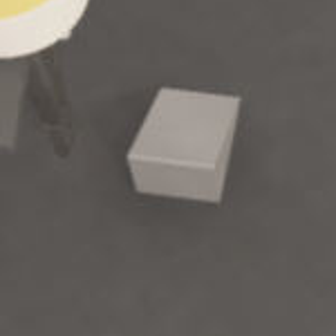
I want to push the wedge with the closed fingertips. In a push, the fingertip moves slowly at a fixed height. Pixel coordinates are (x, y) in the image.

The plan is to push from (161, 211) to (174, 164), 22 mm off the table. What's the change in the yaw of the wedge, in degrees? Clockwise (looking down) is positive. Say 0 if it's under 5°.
0
